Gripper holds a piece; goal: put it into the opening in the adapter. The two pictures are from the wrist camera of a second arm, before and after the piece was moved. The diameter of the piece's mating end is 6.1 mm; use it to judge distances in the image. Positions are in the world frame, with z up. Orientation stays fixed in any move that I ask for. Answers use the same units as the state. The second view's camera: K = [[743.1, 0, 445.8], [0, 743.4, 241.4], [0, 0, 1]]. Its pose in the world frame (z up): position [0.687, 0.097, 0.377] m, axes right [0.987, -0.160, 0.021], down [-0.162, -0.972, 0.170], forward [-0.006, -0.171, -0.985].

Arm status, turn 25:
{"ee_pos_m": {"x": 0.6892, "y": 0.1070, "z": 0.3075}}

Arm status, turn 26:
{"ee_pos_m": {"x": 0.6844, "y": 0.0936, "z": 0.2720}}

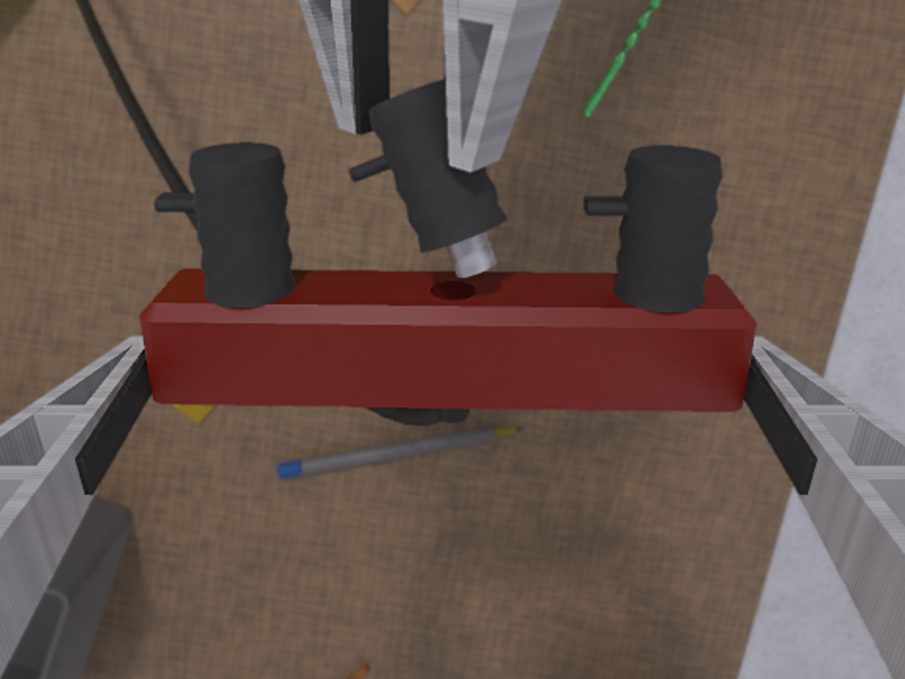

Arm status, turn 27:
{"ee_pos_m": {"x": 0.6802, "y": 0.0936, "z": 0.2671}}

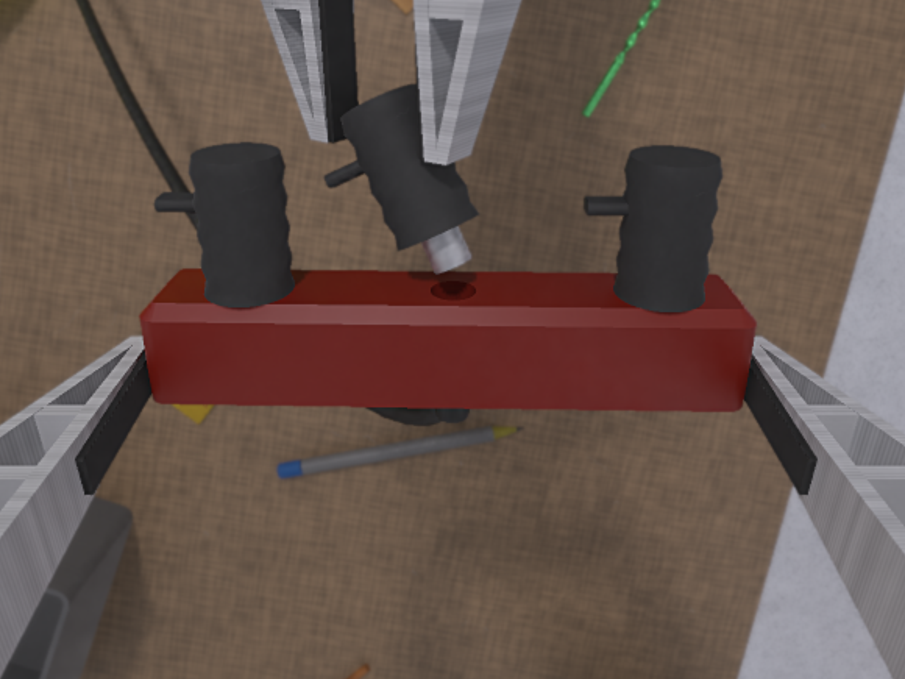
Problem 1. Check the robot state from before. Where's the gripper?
{"x": 0.6802, "y": 0.0936, "z": 0.2671}

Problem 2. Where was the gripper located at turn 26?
{"x": 0.6844, "y": 0.0936, "z": 0.2720}
